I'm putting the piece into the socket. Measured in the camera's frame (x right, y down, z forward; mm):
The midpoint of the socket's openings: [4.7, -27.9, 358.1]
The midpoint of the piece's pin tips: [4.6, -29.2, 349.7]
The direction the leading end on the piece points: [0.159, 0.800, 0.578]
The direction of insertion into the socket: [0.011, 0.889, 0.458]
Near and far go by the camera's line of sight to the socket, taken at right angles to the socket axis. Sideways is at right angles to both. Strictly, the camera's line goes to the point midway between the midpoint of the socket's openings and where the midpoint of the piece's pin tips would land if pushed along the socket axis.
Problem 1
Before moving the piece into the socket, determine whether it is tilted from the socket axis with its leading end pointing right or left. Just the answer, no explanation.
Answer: right
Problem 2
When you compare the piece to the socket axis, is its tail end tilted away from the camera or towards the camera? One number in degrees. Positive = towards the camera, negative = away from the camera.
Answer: +8.6
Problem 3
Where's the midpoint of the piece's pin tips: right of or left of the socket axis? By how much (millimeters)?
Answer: 0.0 mm
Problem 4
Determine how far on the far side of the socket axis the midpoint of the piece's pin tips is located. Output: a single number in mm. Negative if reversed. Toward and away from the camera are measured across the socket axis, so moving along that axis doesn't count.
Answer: -6.9
